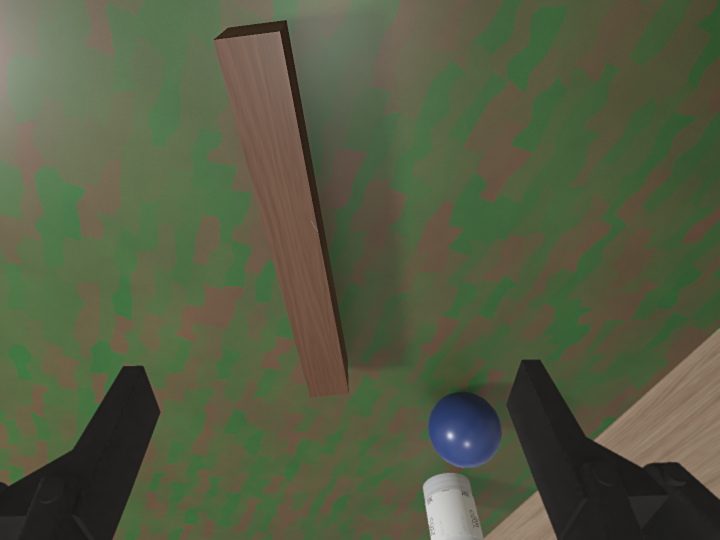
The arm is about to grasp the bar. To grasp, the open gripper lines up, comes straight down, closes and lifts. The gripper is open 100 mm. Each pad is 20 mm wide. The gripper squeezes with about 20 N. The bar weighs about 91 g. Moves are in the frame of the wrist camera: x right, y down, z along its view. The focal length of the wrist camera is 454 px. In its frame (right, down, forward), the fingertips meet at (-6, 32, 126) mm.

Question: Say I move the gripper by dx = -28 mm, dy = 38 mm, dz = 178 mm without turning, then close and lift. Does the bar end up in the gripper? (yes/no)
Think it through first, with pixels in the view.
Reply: Open fingertips: (233, 376) and (383, 373)
Their height above the table: 12 mm
Way in: clear.
The fingers overlap it by 17 mm from their tips.
Width at the pads: 25 mm
Once gripped, the pads press on it head-on.
Weight: about 91 g
Center of mass: (300, 248), 101 mm horizontally from the middle of where it's gripped
The pads can hold that.
Answer: yes

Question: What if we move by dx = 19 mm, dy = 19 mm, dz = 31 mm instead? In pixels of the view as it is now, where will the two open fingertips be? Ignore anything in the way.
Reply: (249, 423) and (537, 417)

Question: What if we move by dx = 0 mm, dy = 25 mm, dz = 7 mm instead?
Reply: (163, 472) and (505, 462)

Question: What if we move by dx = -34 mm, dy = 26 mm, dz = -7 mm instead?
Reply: (7, 498) and (396, 486)

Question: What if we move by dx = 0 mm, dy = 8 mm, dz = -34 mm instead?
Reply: (73, 474) and (568, 461)
